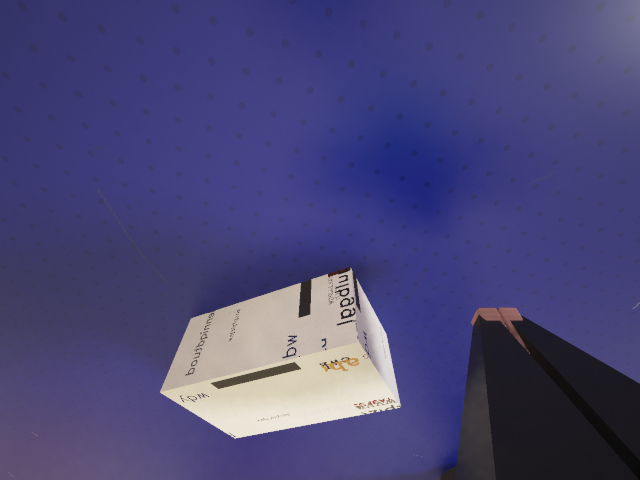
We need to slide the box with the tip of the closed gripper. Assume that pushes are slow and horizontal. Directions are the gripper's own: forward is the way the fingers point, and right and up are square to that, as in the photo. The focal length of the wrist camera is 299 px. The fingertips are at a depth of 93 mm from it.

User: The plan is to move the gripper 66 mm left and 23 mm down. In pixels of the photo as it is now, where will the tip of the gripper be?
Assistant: (285, 356)

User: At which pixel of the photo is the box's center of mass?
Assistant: (287, 359)

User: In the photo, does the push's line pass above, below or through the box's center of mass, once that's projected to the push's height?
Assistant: Above it

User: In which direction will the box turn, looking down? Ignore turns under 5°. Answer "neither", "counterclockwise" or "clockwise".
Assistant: counterclockwise

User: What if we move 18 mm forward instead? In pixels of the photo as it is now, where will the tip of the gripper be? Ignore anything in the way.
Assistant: (469, 273)

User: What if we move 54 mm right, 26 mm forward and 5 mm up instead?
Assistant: (613, 247)
